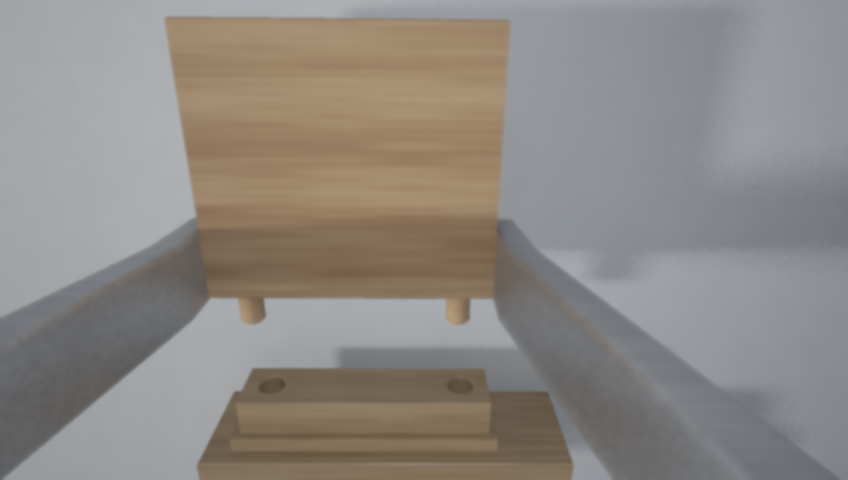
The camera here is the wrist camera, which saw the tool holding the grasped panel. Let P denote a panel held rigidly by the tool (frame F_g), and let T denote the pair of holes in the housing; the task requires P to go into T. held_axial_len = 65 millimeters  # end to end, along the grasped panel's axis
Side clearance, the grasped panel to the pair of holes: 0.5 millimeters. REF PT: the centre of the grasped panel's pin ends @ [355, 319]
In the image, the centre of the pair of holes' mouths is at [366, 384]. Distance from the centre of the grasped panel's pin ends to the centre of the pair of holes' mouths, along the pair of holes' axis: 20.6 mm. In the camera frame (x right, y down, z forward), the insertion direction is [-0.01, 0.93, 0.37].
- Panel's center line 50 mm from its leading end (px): [345, 101]
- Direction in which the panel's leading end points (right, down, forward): [-0.01, 0.93, 0.37]
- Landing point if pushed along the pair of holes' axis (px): [359, 391]
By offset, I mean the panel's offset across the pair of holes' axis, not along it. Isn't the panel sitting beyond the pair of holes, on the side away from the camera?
No
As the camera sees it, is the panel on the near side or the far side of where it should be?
the near side
